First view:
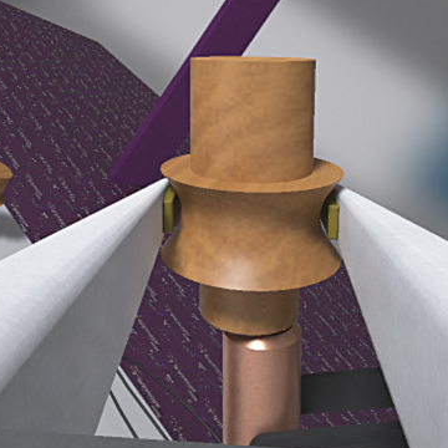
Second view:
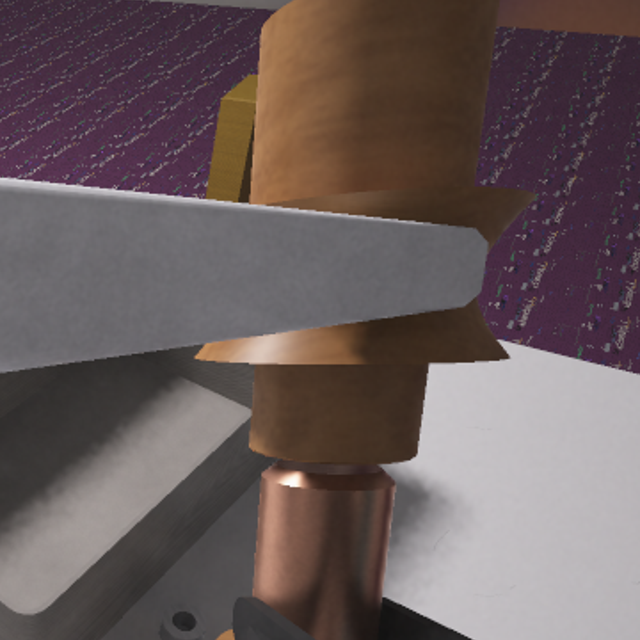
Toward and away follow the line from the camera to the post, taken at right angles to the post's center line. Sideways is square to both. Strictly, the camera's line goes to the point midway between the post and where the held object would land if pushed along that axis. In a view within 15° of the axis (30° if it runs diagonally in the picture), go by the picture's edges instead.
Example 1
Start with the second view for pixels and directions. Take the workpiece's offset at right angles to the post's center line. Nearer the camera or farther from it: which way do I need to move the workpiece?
Nearer the camera.
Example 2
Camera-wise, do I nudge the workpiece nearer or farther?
nearer
